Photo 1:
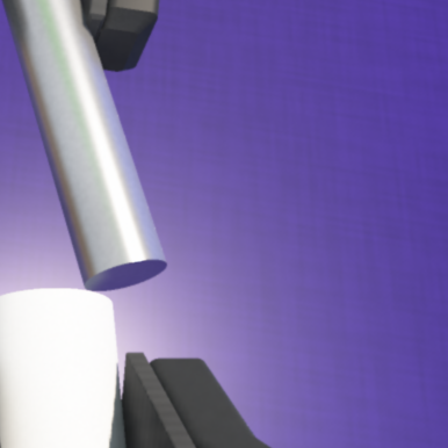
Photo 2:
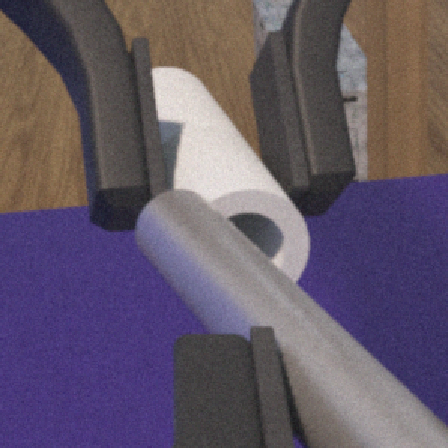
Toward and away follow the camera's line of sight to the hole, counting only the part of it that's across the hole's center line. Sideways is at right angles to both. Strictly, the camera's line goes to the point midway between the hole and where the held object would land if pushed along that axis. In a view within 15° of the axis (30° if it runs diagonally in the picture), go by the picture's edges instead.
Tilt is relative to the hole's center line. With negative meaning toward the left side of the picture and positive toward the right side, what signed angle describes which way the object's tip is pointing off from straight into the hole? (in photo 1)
+11°

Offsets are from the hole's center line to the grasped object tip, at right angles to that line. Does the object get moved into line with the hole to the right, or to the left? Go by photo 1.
left

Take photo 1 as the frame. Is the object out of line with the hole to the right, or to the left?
right

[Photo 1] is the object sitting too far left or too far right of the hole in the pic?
too far right

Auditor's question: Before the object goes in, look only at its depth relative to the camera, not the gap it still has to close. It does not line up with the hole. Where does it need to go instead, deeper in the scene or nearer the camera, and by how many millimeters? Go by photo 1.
Deeper in the scene, 3.0 mm

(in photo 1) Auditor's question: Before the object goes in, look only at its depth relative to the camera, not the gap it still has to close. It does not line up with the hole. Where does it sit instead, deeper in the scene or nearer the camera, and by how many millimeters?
Nearer the camera, 3.0 mm

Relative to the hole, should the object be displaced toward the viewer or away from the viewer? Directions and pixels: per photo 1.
Away from the viewer
